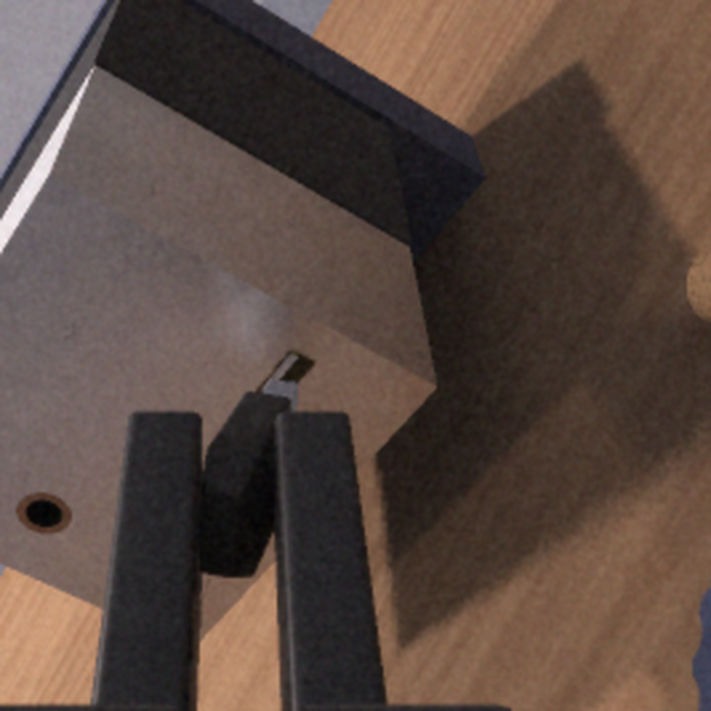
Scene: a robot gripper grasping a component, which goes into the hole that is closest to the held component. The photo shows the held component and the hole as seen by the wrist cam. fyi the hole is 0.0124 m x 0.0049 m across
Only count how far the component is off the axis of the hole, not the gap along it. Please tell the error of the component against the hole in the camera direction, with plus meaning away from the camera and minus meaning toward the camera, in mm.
-1.4 mm

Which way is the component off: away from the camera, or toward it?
toward

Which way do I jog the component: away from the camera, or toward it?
away

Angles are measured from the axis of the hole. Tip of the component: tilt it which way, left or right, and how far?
12° to the left

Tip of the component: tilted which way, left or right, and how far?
12° to the right

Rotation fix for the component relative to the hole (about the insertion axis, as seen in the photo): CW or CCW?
CW

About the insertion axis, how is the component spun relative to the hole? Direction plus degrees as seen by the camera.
CCW 32°

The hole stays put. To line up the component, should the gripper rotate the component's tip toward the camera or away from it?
Rotate the tip 18° toward the camera.
